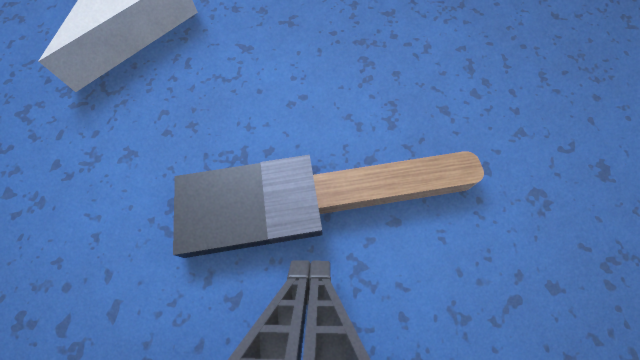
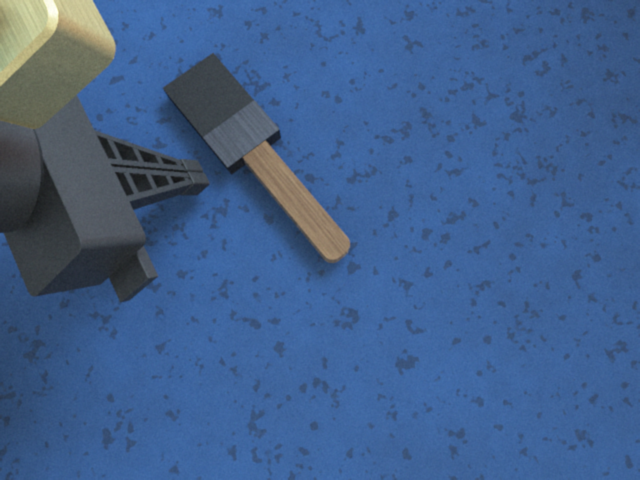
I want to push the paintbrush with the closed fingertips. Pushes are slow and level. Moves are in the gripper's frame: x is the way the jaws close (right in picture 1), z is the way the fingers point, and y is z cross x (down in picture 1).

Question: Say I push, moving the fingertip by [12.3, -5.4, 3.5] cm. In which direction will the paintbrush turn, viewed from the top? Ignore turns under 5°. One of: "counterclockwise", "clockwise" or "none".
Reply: none

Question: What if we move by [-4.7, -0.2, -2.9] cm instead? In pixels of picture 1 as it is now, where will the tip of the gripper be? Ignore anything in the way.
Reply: [182, 305]
